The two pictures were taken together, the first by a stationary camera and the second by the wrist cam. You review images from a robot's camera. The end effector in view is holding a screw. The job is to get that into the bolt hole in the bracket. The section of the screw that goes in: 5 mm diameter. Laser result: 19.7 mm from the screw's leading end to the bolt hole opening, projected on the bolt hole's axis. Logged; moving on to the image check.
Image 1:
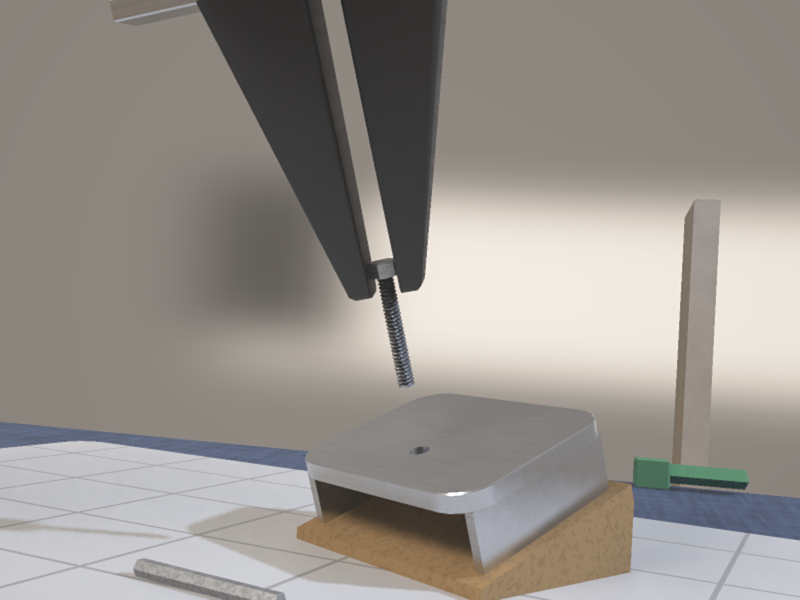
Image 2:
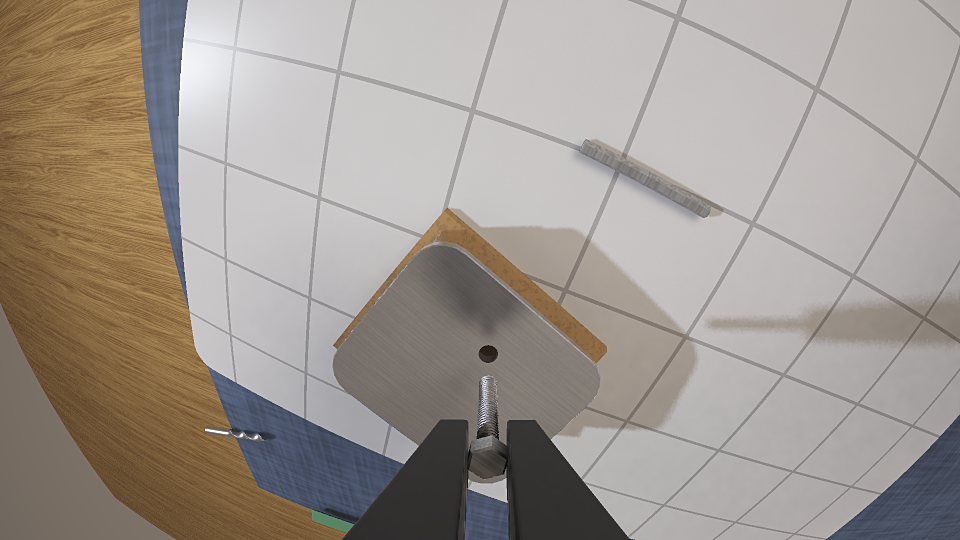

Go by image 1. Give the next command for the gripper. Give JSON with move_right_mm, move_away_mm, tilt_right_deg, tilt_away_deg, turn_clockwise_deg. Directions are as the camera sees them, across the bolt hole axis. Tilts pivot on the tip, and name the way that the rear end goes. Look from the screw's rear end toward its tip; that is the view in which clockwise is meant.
{"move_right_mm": 0.0, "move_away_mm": 0.1, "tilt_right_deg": 0, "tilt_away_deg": 0, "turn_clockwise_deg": 0}
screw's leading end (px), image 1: (406, 385)
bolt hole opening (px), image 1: (419, 450)
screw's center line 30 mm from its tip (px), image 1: (386, 283)
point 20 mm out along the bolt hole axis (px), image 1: (406, 384)
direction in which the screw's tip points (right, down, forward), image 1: [0.19, 0.96, 0.18]
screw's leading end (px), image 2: (488, 382)
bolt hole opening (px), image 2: (488, 354)
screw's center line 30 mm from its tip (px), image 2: (487, 446)
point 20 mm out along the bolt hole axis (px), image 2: (488, 383)
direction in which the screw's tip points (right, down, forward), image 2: [0.02, -0.23, 0.97]
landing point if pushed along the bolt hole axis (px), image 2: (488, 353)
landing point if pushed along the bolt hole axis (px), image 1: (419, 450)
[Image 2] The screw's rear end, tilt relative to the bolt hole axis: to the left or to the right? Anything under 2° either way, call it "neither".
neither
